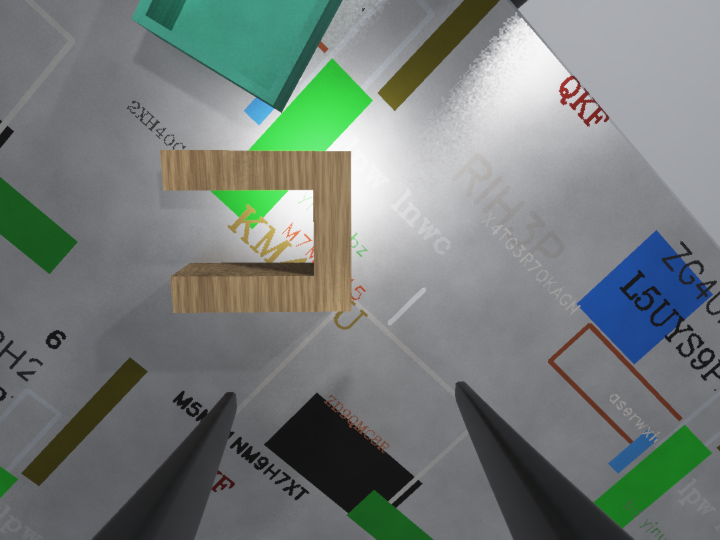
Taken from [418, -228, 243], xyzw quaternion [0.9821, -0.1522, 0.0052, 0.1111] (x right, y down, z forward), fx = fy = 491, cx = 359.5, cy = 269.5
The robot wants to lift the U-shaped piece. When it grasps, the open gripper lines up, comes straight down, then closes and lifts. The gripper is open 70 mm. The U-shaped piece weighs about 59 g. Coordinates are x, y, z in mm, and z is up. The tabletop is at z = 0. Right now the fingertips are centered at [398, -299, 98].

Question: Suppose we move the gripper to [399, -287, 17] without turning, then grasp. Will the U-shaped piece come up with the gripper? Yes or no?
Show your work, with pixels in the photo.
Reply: Open fingertips: [262, 296] and [409, 290]
Their height above the table: 17 mm
Way in: a finger hits the U-shaped piece at [256, 297].
Answer: No
